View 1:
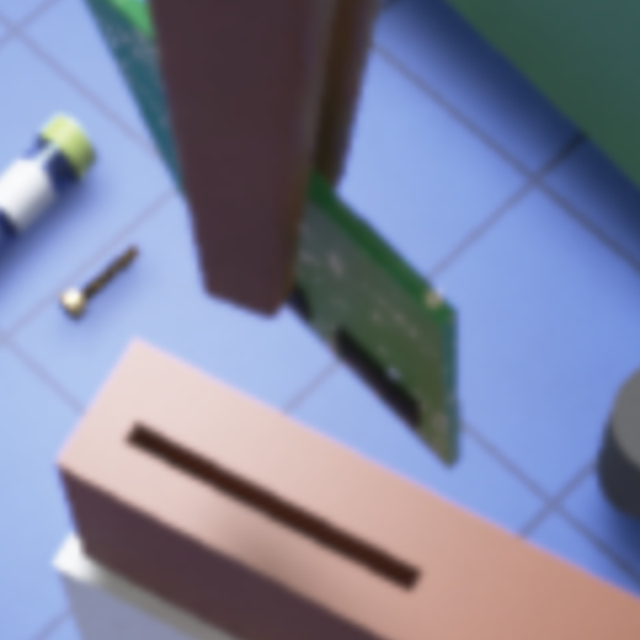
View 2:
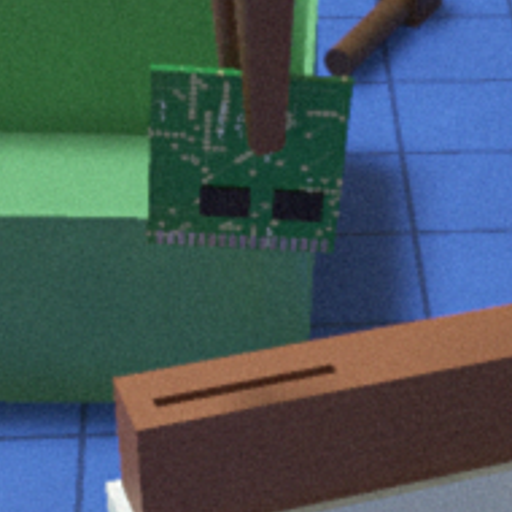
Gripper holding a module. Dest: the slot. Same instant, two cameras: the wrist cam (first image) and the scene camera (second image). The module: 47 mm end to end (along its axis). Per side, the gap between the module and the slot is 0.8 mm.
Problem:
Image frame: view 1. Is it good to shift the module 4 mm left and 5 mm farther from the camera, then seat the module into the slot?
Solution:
No. That move goes the wrong way. Swing the module's upper end 7.3° right and 14.6° farther from the camera, pivoting on its leading end. Turn it 17.2° counterclockwise, as seen from its upper end. Move the module 4 mm left and 5 mm closer to the camera. Then push it straight in.
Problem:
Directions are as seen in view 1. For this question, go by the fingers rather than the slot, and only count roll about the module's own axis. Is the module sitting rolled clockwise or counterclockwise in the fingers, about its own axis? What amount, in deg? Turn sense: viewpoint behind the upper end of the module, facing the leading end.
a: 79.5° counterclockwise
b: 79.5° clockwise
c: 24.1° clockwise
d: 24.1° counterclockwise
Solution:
c
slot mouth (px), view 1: (271, 505)
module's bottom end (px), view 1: (322, 334)
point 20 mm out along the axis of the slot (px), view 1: (274, 423)
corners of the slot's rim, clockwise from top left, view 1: (136, 420), (424, 571), (411, 594), (122, 441)
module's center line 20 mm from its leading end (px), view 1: (299, 264)
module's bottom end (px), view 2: (240, 245)
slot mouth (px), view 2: (245, 385)
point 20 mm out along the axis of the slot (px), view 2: (243, 303)
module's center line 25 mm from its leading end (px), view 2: (247, 157)
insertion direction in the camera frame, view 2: [-0.06, 0.80, 0.59]
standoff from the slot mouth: 29 mm
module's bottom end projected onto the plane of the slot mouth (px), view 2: (245, 366)
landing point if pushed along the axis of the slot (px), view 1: (311, 468)
